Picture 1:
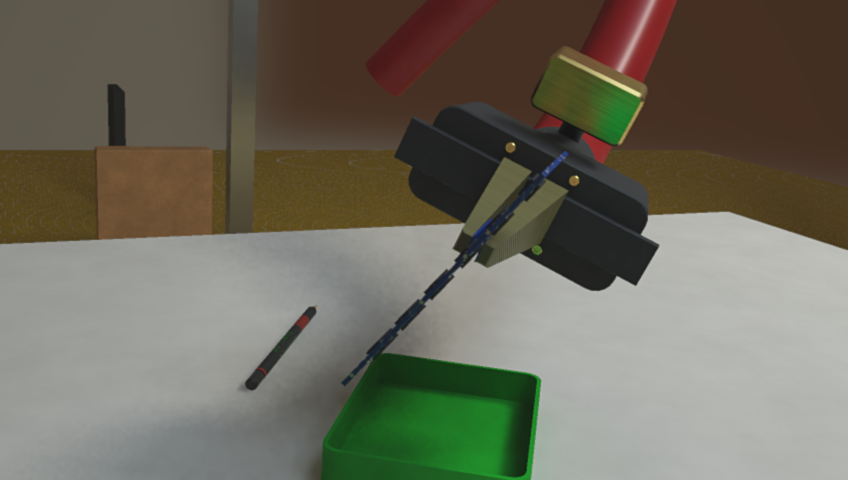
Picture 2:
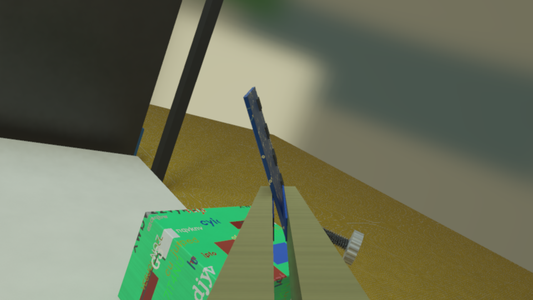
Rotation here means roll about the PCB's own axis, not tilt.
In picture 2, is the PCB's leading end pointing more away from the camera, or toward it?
away
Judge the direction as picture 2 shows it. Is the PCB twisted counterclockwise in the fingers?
yes
